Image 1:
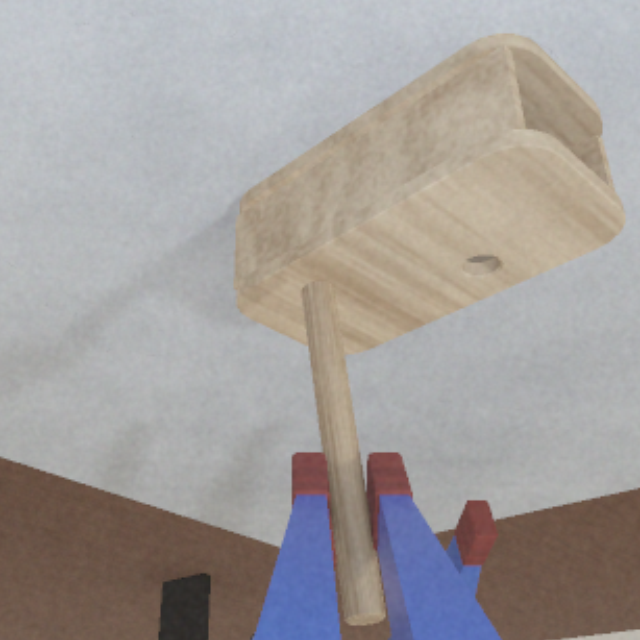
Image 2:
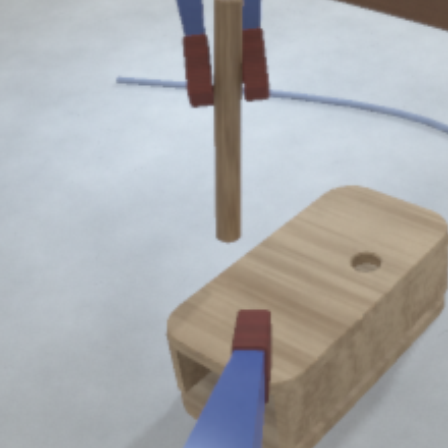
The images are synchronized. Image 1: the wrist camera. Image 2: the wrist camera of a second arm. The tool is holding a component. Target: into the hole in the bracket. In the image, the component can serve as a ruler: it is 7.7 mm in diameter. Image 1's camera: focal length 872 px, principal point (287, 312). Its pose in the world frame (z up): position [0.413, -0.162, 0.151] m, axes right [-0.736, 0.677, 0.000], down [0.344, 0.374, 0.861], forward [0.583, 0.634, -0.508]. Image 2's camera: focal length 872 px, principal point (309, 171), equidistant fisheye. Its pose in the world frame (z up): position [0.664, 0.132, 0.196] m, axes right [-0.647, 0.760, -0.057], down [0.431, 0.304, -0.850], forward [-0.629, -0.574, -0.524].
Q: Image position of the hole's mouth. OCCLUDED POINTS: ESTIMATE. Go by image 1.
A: (481, 266)
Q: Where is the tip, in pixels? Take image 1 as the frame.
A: (317, 288)
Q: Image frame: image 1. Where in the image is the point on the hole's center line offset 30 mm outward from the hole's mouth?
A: (496, 376)
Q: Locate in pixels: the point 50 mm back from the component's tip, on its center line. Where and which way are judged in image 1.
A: (347, 493)
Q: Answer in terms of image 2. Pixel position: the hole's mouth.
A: (365, 261)
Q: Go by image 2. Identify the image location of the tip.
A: (228, 236)
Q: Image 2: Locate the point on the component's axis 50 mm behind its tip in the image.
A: (227, 84)
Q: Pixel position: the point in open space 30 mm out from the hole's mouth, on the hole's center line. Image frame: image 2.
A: (363, 178)
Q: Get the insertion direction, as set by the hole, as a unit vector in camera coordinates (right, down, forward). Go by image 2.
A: [0.06, 0.85, 0.52]
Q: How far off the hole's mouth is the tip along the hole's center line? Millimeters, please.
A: 10.5 mm
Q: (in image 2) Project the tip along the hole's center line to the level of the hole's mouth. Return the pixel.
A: (232, 264)
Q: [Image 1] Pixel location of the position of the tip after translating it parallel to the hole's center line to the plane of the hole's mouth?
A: (316, 251)
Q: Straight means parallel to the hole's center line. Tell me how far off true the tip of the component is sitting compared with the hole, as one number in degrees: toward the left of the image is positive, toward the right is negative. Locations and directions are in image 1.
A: 6°
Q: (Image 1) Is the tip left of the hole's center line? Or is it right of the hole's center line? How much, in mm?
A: Left, 39.1 mm
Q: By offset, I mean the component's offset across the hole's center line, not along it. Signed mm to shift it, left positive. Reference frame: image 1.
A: -39.1 mm
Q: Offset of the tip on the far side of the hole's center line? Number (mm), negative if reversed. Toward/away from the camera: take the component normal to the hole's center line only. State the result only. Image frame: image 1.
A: -12.9
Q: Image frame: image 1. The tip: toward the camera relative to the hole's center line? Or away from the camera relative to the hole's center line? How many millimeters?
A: Toward, 12.9 mm
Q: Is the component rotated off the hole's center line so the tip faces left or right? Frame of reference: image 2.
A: Left
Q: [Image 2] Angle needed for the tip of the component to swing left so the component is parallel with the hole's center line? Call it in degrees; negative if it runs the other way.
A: -6
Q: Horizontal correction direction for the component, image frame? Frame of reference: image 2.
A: right
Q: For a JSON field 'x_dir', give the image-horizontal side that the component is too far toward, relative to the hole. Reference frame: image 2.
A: left
